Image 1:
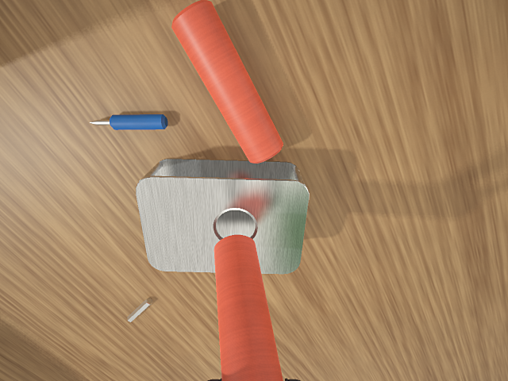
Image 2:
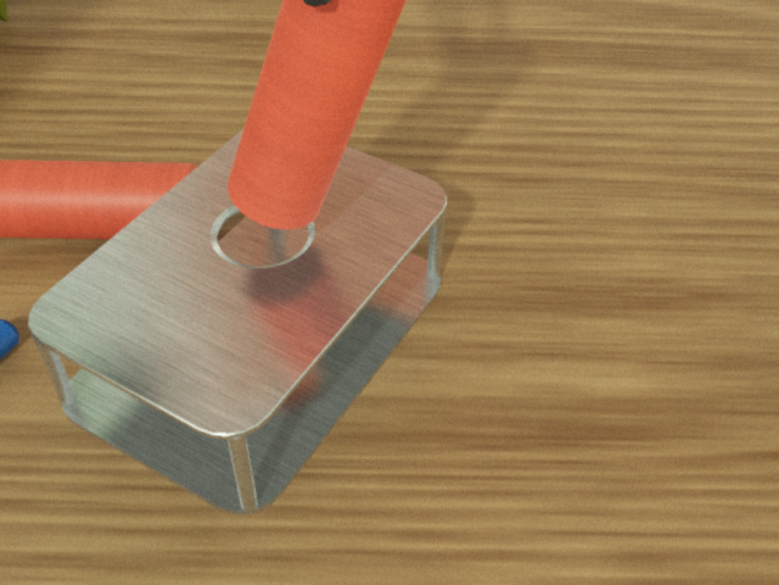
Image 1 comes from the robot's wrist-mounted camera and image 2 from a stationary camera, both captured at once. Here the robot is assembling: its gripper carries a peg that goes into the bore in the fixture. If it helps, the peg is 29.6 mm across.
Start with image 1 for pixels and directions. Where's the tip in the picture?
[234, 245]
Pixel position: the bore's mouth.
[235, 227]
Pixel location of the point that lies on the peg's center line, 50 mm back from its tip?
[244, 316]
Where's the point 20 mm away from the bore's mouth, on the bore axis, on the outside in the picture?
[233, 243]
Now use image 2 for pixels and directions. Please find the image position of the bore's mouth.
[262, 231]
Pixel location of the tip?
[272, 199]
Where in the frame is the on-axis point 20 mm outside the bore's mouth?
[257, 184]
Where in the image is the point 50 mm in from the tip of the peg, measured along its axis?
[319, 68]
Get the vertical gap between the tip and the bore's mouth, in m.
0.0157 m
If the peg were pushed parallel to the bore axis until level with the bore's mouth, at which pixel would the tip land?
[276, 236]
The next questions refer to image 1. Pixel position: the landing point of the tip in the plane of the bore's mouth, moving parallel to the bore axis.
[236, 233]
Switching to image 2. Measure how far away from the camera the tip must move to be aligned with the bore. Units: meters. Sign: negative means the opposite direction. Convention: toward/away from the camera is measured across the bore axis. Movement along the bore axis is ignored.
0.0031
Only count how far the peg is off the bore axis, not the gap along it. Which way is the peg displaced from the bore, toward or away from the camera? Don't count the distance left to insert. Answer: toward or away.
toward
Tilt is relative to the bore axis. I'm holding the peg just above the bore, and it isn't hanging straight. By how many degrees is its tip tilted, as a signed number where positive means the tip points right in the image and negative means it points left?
-19°
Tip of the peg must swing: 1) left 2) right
2
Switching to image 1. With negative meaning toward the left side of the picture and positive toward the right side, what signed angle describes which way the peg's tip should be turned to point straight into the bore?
+11°
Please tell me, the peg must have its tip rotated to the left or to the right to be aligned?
To the right.
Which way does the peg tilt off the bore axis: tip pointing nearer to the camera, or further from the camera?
Nearer
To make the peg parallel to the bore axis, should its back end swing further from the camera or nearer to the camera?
Nearer
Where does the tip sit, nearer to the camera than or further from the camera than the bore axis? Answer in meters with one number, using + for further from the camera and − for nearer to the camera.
0.0052
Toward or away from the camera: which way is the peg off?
Away from the camera
